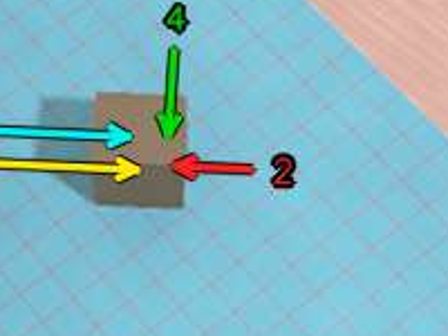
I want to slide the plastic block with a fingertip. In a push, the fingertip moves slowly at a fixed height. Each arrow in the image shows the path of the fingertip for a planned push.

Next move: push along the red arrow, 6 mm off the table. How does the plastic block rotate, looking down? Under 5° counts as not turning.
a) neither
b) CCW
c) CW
a
